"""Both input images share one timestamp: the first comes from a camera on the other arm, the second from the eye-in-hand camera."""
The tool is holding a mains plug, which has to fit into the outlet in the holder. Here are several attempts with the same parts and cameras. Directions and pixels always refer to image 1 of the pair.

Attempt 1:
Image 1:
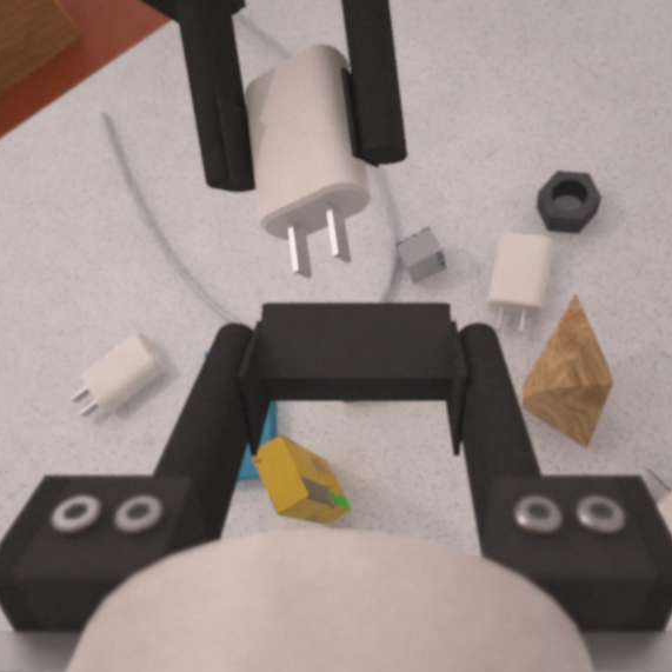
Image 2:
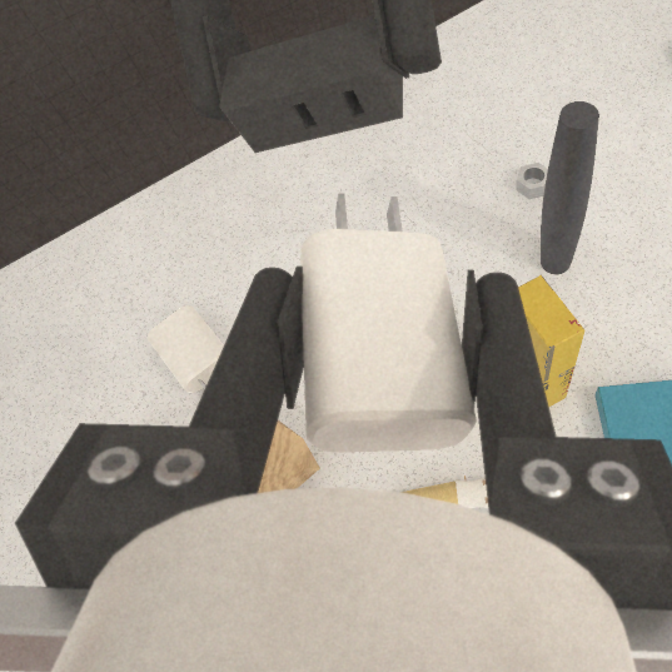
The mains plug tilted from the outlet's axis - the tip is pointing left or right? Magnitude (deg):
9.1 degrees right
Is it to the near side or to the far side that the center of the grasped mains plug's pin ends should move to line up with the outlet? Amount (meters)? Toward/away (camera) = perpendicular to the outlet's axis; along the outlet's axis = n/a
0.013 m to the near side
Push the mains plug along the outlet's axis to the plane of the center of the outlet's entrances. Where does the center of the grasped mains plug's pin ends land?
(319, 337)
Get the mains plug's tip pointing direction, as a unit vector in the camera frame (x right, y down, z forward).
[0.15, 0.95, -0.26]

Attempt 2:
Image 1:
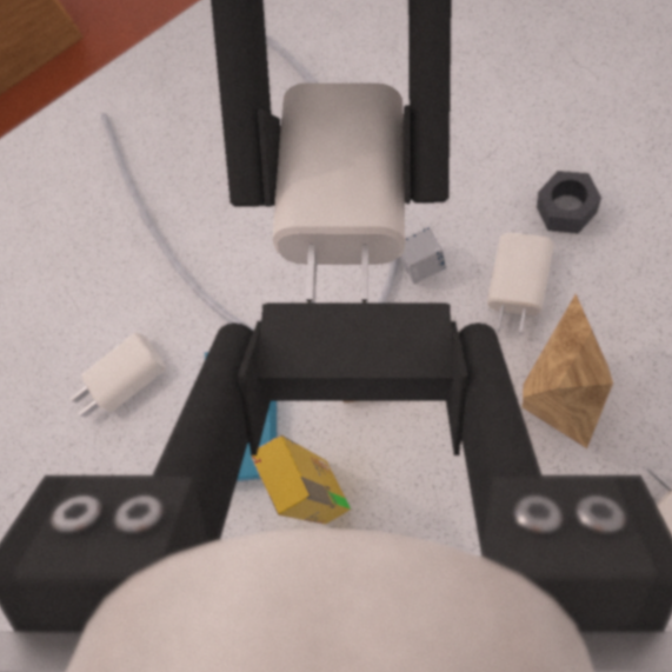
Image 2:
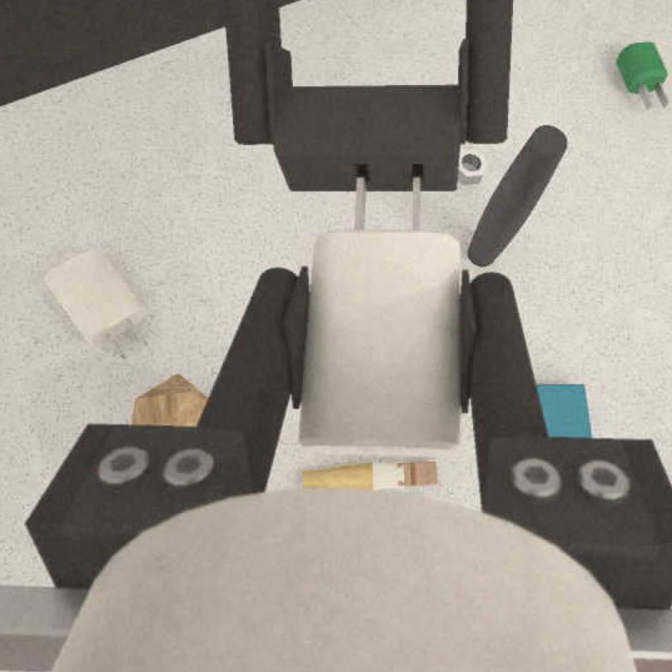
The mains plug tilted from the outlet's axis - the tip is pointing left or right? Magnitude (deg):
0.1 degrees left
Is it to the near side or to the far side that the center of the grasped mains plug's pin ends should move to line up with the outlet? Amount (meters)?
0.000 m
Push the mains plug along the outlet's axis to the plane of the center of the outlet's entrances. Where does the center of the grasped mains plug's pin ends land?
(337, 316)
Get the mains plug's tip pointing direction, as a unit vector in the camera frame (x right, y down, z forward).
[0.00, 0.94, -0.34]

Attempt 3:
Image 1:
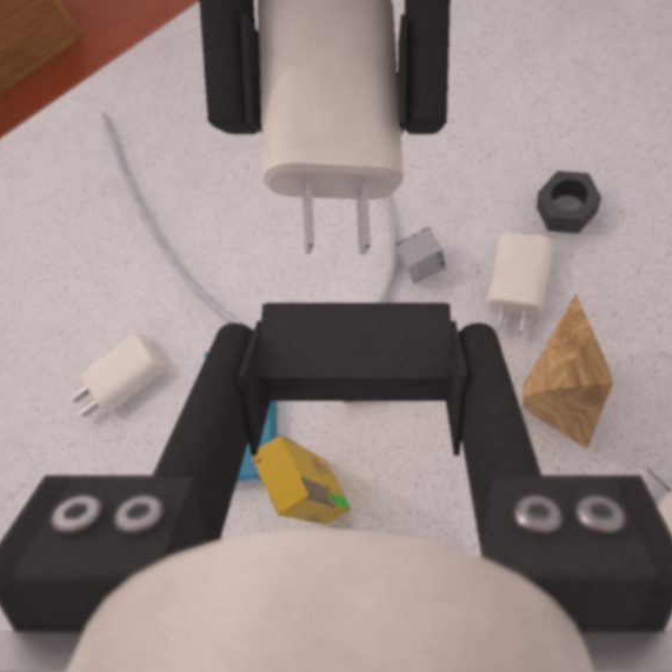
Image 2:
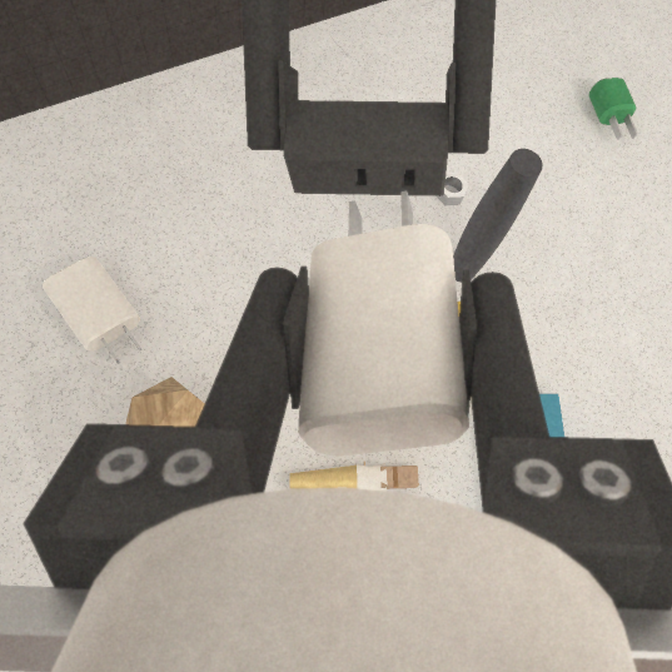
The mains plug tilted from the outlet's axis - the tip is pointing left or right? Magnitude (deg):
4.1 degrees right
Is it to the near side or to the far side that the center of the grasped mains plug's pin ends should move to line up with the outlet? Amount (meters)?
0.008 m to the far side
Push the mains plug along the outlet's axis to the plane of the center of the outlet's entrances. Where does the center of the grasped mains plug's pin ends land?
(336, 301)
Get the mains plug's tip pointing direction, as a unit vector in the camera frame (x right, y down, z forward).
[0.05, 0.99, -0.11]

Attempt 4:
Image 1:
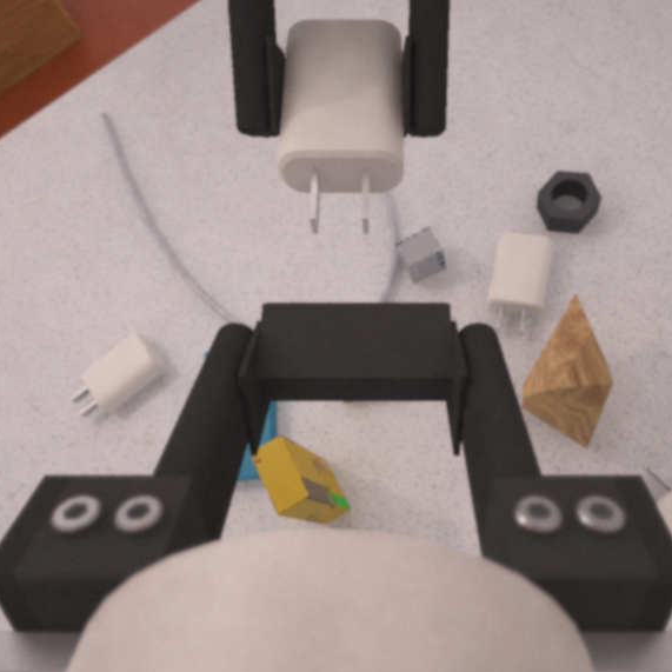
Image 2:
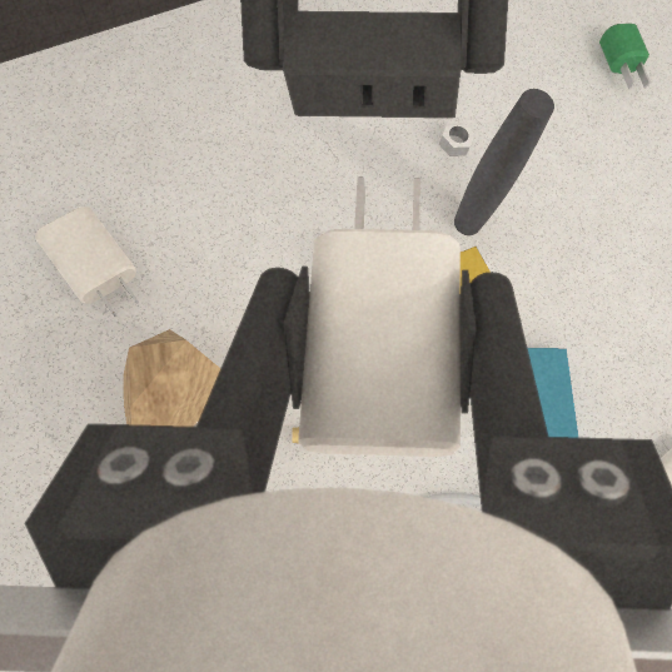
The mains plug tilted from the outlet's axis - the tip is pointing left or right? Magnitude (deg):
0.0 degrees
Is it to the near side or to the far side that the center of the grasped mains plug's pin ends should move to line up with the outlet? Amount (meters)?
0.000 m
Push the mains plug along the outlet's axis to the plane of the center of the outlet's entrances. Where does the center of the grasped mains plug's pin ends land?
(337, 316)
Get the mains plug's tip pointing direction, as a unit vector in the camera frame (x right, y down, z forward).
[0.00, 0.94, -0.34]
